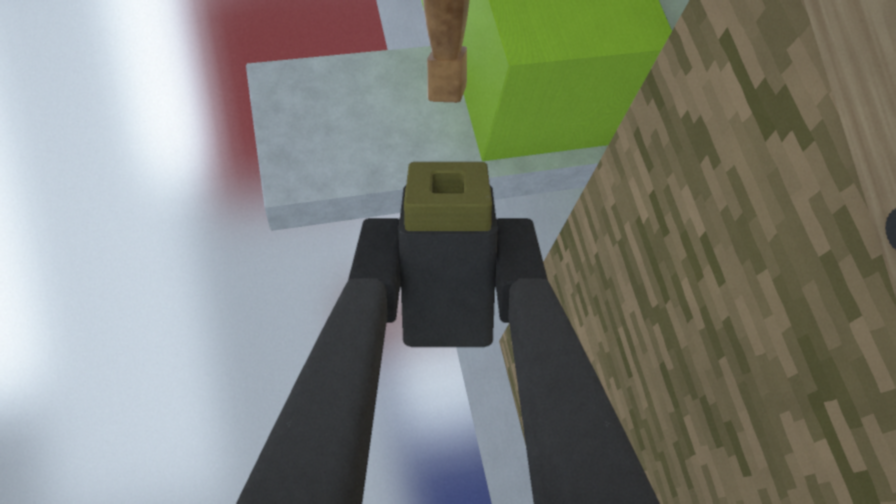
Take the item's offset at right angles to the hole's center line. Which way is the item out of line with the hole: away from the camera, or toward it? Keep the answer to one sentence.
It is out of line toward the camera.
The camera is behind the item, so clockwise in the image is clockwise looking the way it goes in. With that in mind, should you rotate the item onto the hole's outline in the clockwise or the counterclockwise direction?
Rotate it in the counterclockwise direction.
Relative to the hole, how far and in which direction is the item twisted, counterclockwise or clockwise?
It's twisted 8° clockwise.
